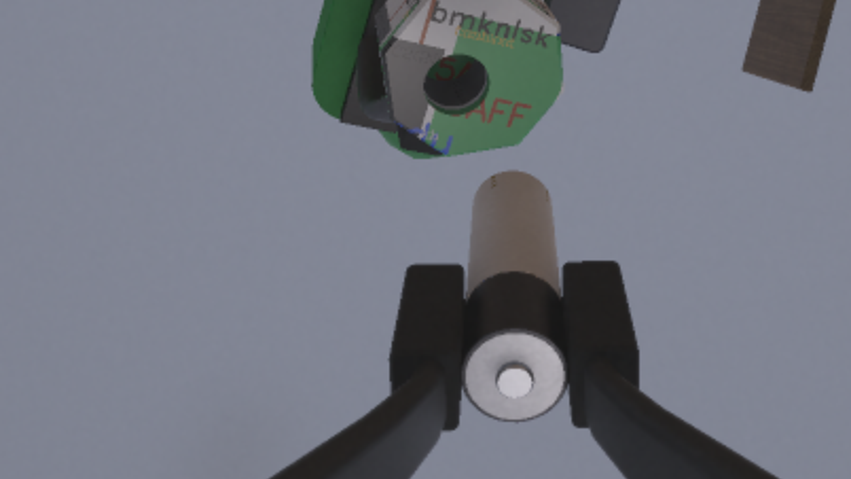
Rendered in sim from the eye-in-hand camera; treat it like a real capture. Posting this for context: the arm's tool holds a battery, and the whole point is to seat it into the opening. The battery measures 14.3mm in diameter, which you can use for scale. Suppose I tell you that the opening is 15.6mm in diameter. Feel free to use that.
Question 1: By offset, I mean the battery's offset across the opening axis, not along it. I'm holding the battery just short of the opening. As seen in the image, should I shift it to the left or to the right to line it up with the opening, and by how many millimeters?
To the left, 2.4 mm
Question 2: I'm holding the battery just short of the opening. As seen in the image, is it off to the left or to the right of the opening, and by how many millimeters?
To the right, 2.4 mm
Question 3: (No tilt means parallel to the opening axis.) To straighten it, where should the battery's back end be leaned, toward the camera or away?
It should be leaned away from the camera.
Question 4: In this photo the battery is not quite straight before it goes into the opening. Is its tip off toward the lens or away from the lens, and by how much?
Away from the lens, 8°
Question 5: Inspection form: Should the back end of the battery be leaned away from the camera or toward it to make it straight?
The back end should be leaned 8° away from the camera.
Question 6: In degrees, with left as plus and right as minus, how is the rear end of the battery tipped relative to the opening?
+8°
